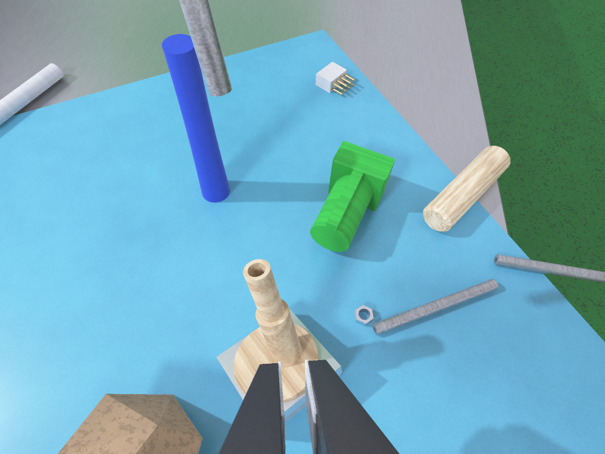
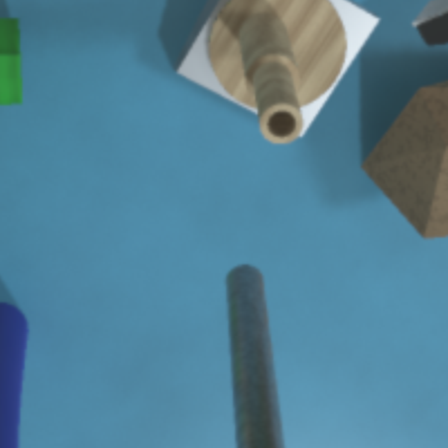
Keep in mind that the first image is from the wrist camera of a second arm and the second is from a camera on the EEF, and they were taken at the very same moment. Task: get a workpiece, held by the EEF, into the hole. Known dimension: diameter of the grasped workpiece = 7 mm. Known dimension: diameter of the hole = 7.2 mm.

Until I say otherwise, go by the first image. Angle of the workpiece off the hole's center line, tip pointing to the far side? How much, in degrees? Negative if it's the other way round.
1
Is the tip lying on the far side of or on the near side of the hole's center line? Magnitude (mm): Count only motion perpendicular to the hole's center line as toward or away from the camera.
far side, 10.1 mm
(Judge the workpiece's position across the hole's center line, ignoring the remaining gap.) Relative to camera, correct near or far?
Near
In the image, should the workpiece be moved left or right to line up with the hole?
Left
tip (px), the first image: x=220, y=90
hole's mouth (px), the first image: x=256, y=269
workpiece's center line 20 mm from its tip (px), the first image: x=198, y=16
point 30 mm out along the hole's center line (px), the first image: x=235, y=211
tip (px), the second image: x=244, y=280
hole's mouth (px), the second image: x=281, y=124
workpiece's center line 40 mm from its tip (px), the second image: x=258, y=427
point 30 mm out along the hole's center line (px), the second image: x=293, y=181
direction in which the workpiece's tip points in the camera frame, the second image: [-0.10, -0.42, 0.90]
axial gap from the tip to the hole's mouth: 66.3 mm
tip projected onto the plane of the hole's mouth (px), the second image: x=230, y=128
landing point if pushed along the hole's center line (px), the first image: x=269, y=246
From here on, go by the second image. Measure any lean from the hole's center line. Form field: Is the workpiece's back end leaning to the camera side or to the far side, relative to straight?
The back end leans 2° to the camera side.
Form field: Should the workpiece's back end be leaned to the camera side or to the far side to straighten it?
The back end should be leaned 2° to the far side.
